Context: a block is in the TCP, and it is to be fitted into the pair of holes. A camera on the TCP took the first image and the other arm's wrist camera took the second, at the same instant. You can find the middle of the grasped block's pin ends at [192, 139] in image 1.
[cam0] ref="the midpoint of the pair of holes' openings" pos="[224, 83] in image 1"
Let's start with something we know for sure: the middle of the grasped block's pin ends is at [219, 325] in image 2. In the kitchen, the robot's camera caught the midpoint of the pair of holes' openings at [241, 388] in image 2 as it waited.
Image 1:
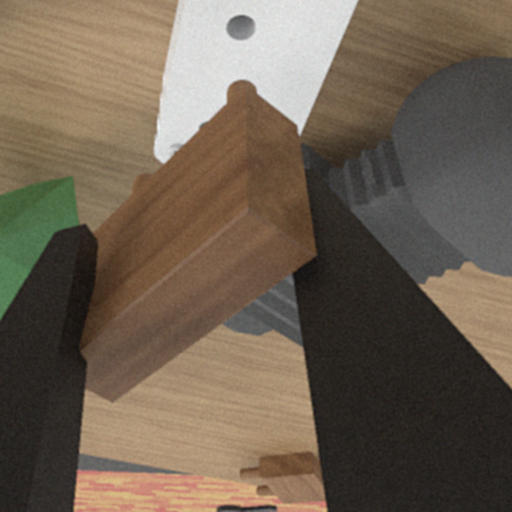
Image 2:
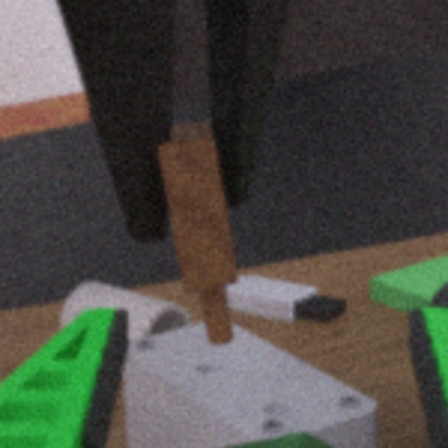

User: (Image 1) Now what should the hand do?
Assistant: Tilt the block's rear end 10° farther from the camera, pivoting on its leading end. Turn it 28° counterclockwise, as seen from its rear end. Shift the block 6.0 mm right. Then slide it straight in.
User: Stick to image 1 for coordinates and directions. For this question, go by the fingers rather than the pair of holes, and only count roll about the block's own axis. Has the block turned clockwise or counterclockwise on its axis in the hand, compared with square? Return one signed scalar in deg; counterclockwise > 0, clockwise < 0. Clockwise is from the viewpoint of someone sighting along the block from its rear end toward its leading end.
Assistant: 30
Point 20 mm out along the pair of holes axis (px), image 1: [224, 150]
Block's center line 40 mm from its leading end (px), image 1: [172, 307]
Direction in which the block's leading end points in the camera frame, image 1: [0.08, -0.53, 0.84]
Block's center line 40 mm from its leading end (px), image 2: [186, 142]
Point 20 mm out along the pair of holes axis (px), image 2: [238, 303]
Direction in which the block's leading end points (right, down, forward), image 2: [0.16, 0.97, 0.17]
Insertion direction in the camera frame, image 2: [0.03, 0.96, 0.27]
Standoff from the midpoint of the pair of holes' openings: 16.8 mm
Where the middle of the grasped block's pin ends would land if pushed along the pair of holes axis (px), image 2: [222, 397]
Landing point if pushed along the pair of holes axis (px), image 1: [195, 83]
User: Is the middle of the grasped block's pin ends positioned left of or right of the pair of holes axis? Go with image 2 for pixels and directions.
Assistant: Left
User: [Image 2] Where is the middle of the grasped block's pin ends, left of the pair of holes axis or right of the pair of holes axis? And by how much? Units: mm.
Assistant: Left, 4.3 mm
